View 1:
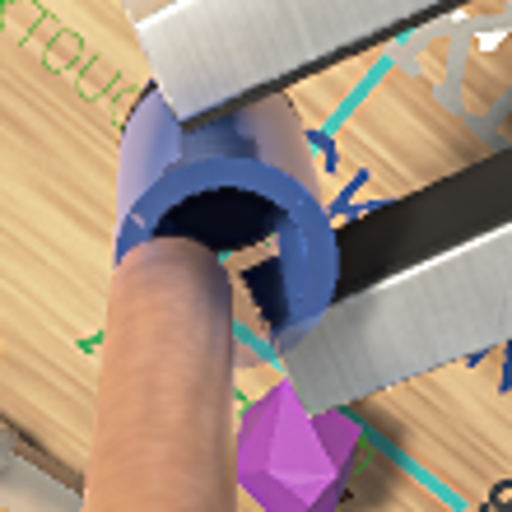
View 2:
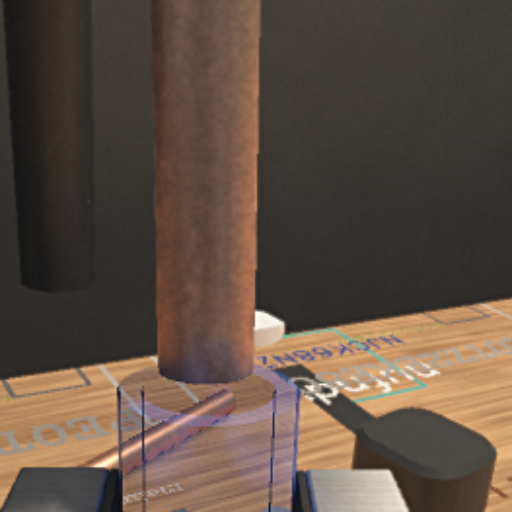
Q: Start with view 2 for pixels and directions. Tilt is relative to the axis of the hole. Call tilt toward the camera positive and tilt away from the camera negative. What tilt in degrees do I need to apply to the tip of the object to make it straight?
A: -2°
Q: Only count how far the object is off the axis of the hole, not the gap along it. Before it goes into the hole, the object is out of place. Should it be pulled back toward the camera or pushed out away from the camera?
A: Pulled back
